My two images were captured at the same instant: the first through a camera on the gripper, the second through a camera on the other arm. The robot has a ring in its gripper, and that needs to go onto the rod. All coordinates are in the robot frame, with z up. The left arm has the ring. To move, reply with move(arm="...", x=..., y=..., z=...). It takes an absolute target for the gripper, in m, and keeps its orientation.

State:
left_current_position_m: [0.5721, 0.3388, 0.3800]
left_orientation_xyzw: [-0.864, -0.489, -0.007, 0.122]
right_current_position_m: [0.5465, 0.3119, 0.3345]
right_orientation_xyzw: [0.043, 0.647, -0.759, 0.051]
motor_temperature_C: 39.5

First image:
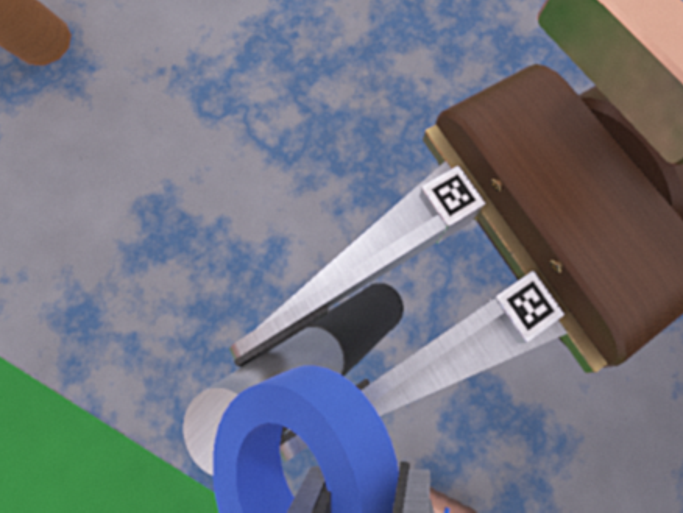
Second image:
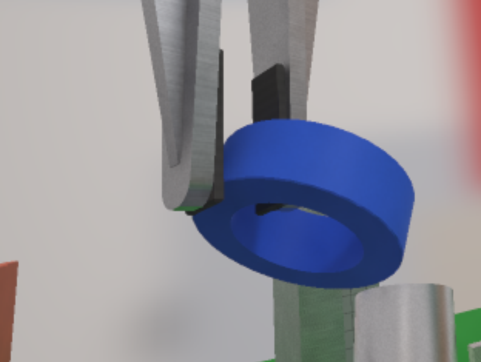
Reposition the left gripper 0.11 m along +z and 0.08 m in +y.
move(arm="left", x=0.5721, y=0.4188, z=0.4900)
